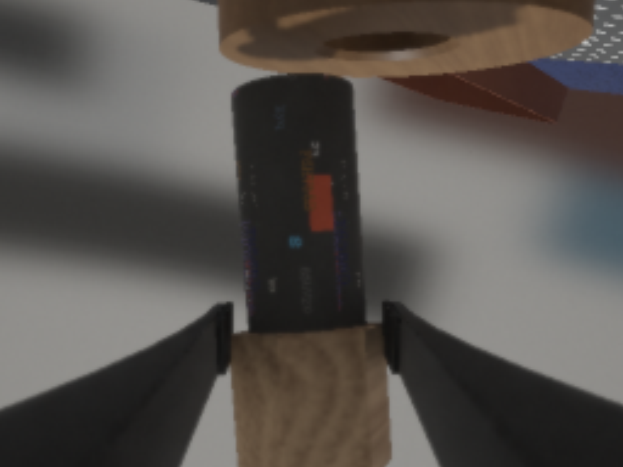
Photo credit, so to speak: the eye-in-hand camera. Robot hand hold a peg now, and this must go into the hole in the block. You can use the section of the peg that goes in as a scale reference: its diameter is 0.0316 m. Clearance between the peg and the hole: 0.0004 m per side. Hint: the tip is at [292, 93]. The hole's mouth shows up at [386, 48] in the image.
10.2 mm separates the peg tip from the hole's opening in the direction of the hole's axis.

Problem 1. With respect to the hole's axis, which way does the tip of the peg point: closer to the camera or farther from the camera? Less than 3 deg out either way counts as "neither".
Farther

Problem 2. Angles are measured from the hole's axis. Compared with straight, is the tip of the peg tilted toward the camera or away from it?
The tip is tilted 9° away from the camera.

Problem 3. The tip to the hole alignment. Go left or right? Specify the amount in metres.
Right, 0.0238 m

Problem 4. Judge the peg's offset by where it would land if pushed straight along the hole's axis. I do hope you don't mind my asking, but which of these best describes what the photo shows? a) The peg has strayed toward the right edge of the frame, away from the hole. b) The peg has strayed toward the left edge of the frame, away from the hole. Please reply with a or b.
b
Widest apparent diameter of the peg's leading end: 123 px
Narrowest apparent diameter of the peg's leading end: 37 px
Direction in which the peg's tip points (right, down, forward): [-0.07, -0.99, -0.09]
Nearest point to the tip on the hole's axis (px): [385, 91]
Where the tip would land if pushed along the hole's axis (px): [291, 50]
